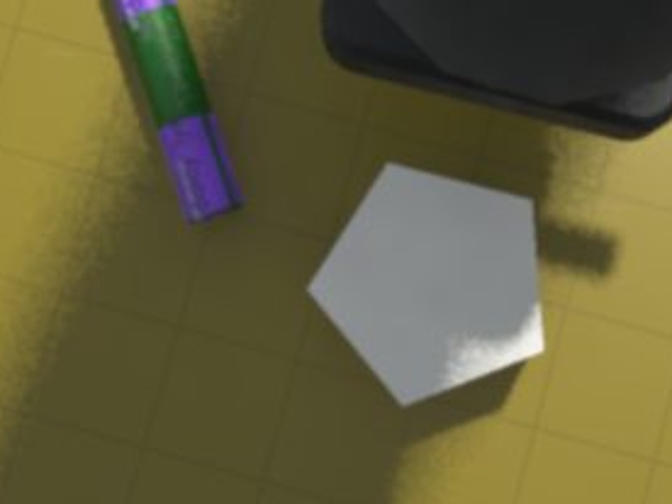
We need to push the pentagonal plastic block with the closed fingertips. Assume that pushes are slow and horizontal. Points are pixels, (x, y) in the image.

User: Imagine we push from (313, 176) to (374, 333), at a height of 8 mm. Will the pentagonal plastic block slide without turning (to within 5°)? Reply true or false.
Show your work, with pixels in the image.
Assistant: In the image, it goes mostly down.
The center of mass is at (432, 282).
The push's line passes left of the center of mass.
Pushing down, left of the center of mass, turns it counterclockwise.
Answer: false
